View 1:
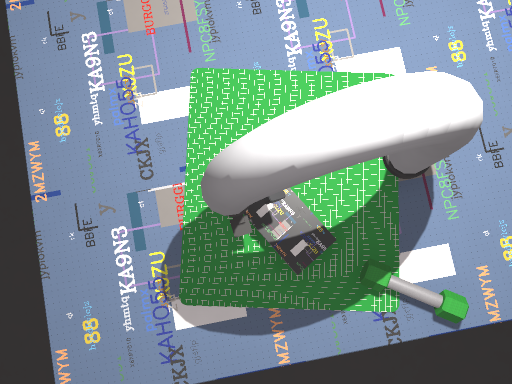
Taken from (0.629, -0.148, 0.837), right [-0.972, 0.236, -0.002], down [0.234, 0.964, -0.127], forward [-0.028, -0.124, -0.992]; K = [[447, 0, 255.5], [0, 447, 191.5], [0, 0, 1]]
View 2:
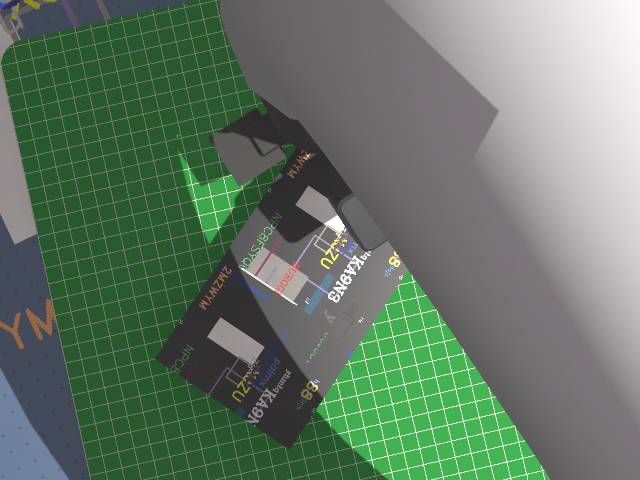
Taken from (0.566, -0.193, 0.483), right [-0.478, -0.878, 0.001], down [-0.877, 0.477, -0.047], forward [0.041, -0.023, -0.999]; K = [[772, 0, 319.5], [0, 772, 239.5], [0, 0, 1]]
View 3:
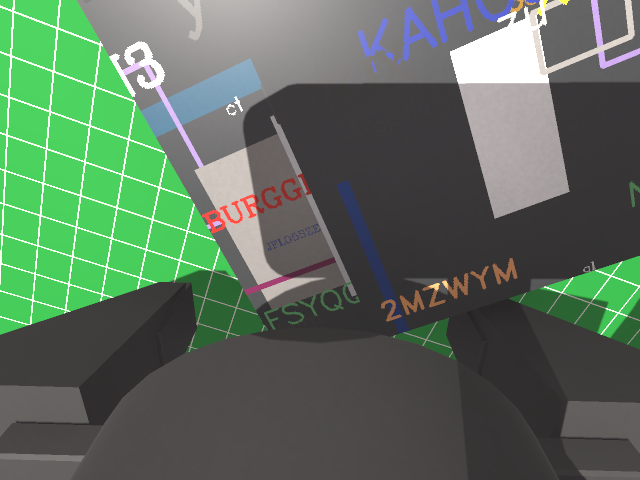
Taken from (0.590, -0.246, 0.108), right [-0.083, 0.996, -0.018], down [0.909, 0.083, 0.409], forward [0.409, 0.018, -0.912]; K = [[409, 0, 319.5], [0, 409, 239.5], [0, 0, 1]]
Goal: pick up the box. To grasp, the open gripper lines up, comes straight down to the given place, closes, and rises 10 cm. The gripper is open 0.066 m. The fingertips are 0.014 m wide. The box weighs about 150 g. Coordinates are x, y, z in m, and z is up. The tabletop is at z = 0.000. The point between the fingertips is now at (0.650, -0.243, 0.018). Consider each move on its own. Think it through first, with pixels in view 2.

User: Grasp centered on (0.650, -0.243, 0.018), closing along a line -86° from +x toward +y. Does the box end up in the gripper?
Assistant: Open fingertips: (278, 144) and (370, 87)
Their height above the table: 0.018 m
Way in: clear.
The fingers overlap it by 0.017 m from their tips.
They meet a corner or a slope.
That's too steep for friction to hold.
Answer: No.

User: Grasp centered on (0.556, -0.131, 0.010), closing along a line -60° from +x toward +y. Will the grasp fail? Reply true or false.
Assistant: Open fingertips: (209, 387) and (266, 294)
Their height above the table: 0.010 m
Way in: a finger hits the box at (253, 288).
Answer: true
